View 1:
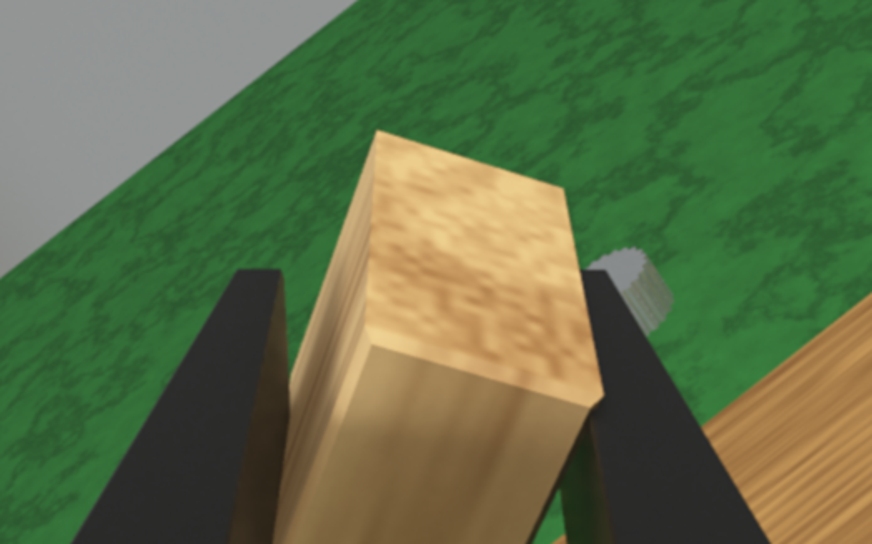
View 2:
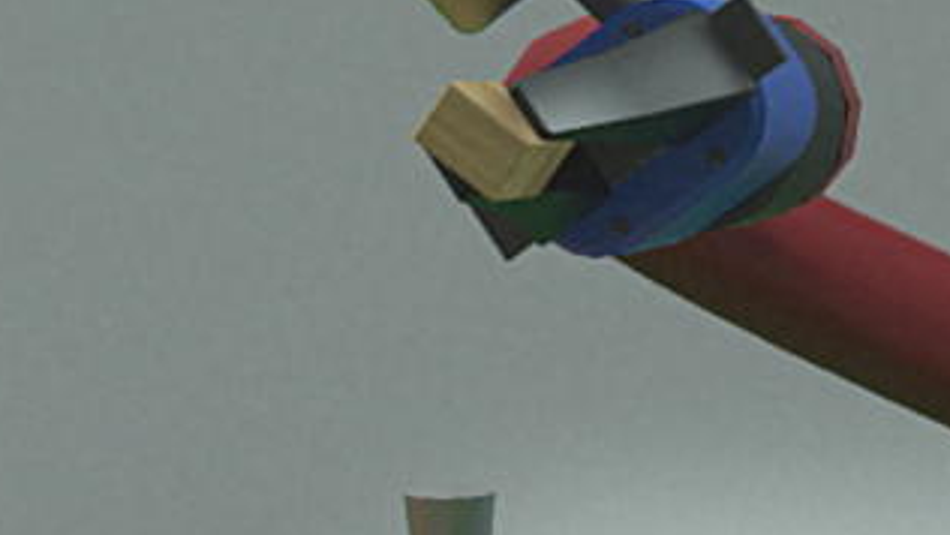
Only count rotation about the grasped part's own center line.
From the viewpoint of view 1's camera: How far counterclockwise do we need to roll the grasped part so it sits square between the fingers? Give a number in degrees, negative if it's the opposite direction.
18.7

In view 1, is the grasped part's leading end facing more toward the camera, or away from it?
Away

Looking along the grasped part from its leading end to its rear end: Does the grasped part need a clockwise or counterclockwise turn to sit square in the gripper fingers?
Clockwise
